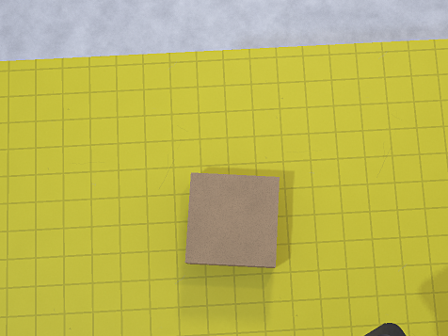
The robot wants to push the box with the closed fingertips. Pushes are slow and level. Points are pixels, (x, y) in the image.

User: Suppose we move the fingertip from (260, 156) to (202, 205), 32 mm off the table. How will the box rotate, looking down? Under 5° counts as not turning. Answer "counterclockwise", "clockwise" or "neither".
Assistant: counterclockwise
